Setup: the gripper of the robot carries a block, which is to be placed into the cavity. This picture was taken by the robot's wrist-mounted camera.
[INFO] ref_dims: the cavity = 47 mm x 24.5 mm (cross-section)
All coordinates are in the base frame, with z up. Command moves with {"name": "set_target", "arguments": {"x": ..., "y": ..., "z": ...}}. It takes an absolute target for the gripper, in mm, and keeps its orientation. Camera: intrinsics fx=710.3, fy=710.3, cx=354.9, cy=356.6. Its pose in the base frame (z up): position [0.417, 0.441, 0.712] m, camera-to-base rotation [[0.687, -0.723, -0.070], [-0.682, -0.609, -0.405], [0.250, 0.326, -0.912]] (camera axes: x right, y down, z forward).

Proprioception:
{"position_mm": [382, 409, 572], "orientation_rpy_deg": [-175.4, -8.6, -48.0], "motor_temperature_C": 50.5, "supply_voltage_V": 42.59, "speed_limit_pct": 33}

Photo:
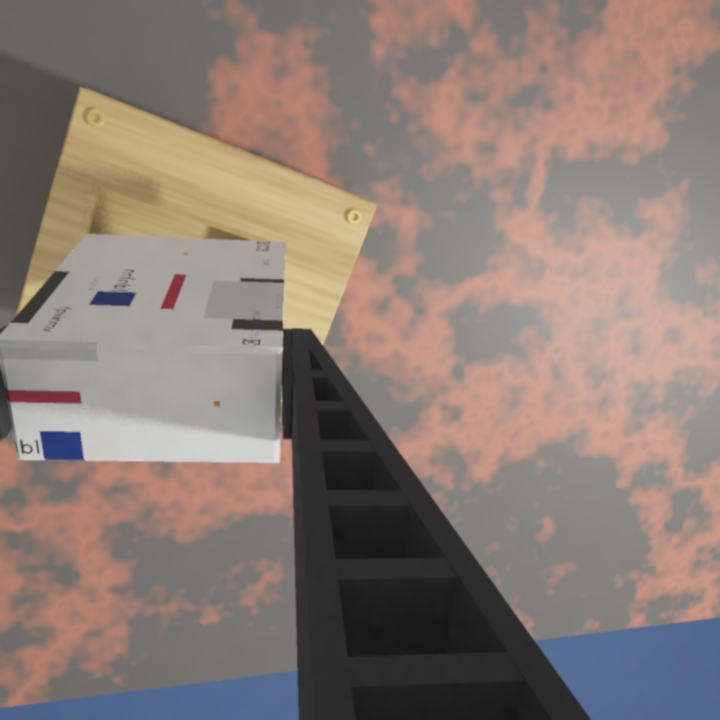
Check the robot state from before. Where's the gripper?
[382, 409, 572]

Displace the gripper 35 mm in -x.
{"name": "set_target", "arguments": {"x": 347, "y": 409, "z": 572}}

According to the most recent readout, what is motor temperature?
50.5 C
